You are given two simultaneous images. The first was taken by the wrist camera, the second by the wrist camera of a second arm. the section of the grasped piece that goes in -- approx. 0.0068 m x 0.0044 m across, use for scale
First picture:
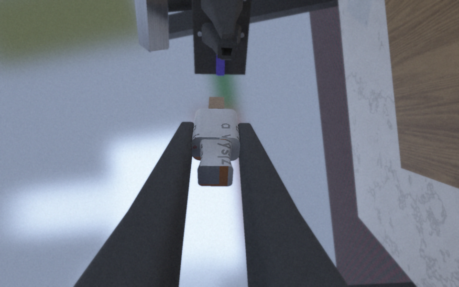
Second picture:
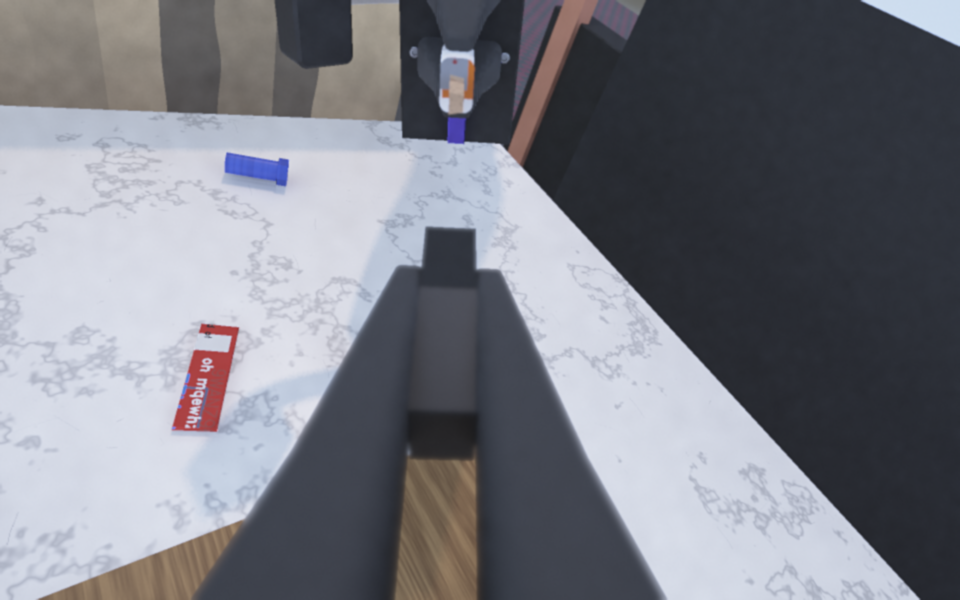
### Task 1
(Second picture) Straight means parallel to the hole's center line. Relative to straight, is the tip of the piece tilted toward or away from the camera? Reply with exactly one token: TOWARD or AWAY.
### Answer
TOWARD

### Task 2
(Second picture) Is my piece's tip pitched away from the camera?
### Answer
No.
